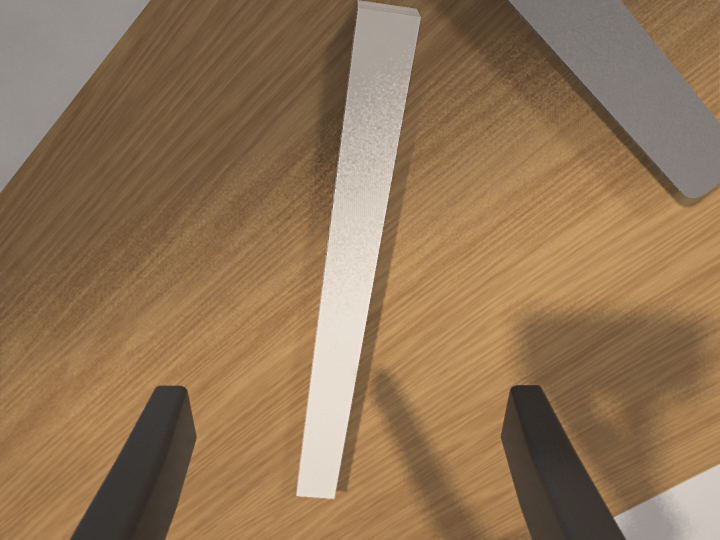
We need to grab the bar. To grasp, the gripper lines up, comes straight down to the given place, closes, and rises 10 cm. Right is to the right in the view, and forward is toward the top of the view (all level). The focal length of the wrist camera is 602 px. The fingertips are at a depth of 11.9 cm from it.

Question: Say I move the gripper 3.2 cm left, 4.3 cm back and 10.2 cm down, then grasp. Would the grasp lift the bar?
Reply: No.

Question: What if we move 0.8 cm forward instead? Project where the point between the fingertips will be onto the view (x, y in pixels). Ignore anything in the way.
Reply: [349, 385]
